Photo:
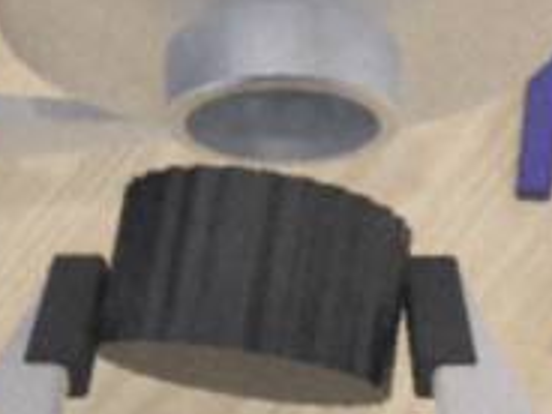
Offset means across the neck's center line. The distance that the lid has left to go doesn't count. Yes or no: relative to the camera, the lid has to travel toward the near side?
No
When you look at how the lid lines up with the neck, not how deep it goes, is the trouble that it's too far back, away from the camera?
No
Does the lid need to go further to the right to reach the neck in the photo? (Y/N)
Y
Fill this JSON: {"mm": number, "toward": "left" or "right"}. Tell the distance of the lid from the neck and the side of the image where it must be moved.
{"mm": 1.9, "toward": "right"}
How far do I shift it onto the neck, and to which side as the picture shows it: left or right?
1.9 mm to the right
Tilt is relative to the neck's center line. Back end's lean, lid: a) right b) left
b
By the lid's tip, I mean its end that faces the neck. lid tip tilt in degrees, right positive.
8.6
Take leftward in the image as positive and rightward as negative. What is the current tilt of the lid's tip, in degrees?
-8.6°
